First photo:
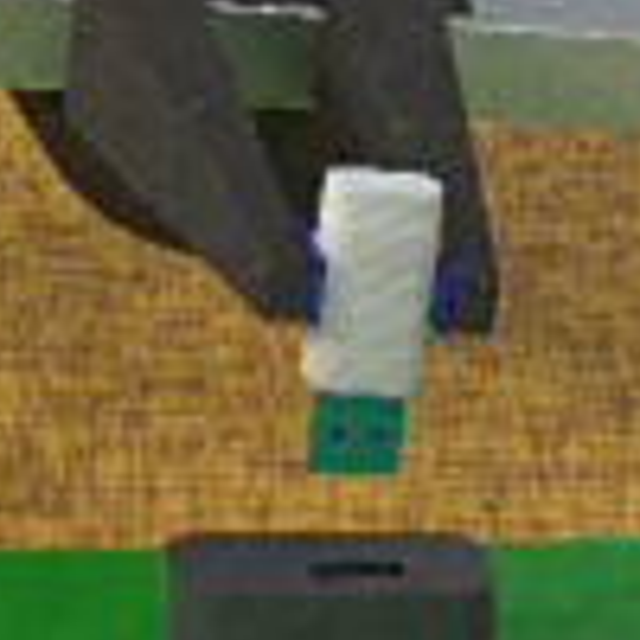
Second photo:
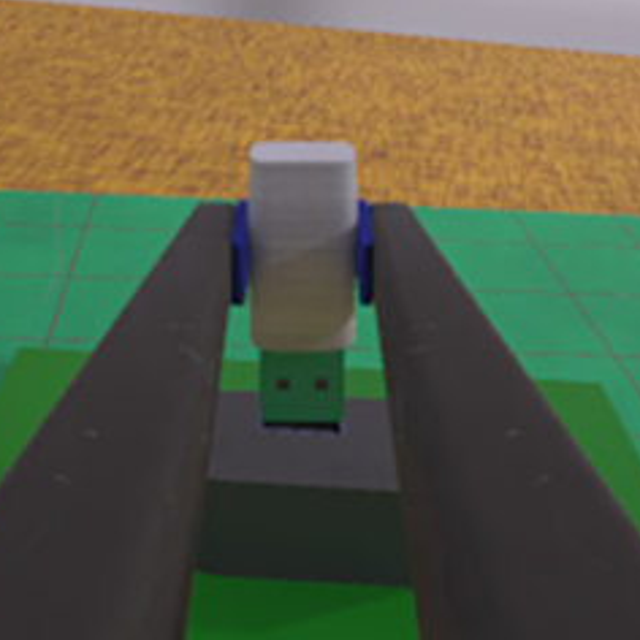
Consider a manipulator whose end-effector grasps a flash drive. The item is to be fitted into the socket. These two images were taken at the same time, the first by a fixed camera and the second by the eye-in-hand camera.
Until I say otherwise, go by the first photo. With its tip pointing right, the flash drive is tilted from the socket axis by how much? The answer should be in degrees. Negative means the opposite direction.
-4
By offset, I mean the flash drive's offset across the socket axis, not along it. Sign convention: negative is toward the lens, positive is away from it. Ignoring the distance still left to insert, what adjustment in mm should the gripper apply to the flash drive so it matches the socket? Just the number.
-12.7
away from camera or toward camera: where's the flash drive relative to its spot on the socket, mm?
away from camera, 12.7 mm
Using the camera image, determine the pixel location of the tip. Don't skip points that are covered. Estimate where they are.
[349, 470]
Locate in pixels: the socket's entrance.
[358, 571]
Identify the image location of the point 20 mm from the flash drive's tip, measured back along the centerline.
[367, 323]
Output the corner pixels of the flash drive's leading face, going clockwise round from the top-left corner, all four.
[301, 461], [392, 467], [397, 479], [306, 473]
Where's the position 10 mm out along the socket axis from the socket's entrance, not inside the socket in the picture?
[361, 497]
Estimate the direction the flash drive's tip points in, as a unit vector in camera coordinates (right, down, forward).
[-0.13, 0.92, 0.36]
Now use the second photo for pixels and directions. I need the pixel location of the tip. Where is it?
[302, 413]
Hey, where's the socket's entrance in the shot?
[301, 422]
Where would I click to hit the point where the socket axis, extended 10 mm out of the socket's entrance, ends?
[306, 363]
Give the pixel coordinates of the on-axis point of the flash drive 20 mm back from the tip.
[302, 281]
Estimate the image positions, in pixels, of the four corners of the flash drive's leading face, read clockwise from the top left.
[260, 405], [343, 405], [344, 422], [259, 422]
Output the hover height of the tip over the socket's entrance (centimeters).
0.92
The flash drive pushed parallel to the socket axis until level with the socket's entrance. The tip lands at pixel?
[297, 472]
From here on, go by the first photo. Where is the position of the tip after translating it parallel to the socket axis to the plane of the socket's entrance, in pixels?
[346, 537]
